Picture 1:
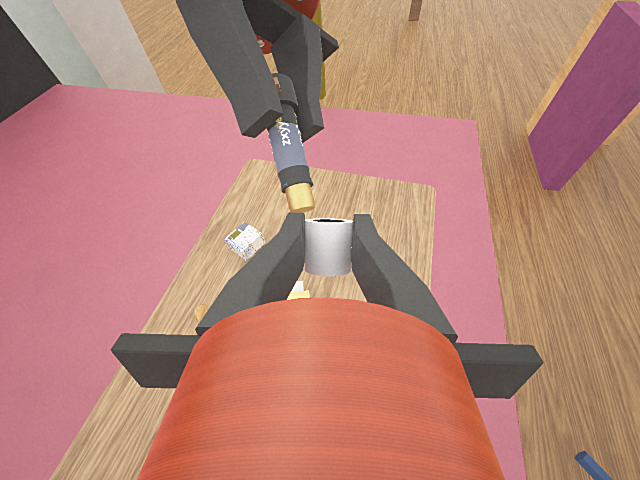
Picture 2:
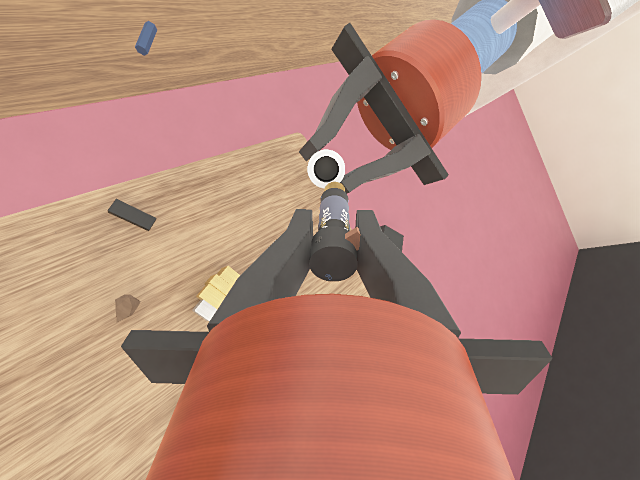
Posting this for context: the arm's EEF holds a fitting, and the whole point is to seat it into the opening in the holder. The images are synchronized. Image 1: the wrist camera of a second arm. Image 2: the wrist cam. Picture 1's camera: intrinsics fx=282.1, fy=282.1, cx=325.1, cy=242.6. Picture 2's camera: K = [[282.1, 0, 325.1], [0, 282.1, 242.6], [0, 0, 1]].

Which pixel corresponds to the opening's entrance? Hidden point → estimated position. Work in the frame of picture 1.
[328, 220]
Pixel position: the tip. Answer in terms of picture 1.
[303, 210]
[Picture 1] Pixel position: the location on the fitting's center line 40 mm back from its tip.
[283, 133]
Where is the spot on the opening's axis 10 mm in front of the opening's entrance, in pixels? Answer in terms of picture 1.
[329, 199]
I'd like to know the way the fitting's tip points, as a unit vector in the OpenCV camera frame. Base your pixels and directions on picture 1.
[0.24, 0.97, -0.08]
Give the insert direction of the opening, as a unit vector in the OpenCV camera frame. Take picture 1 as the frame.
[-0.02, 0.98, 0.18]
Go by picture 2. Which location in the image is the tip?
[334, 190]
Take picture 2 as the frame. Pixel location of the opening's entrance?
[326, 169]
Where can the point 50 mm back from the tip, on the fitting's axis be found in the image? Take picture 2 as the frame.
[333, 243]
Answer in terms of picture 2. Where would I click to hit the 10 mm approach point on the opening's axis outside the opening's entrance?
[326, 170]
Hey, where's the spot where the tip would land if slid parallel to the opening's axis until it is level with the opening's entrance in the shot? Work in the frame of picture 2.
[334, 189]
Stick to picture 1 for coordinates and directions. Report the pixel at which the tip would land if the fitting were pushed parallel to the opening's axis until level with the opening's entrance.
[303, 219]
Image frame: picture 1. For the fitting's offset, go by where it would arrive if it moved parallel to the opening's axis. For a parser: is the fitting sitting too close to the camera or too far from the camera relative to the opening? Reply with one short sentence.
It is too far from the camera.
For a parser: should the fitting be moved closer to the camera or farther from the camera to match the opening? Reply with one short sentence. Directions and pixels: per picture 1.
It should be moved closer to the camera.
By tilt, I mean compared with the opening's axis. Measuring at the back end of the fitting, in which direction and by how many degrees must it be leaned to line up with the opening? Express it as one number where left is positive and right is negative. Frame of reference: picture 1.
-14.9°
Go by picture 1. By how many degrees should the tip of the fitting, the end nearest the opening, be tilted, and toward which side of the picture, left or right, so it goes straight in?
14.9° to the left
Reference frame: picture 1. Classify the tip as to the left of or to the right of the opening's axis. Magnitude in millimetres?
Left, 12.5 mm
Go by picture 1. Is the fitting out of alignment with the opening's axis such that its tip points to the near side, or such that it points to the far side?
Near side
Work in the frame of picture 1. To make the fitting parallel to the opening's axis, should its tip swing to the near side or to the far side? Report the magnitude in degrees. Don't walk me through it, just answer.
Far side, 15.8°
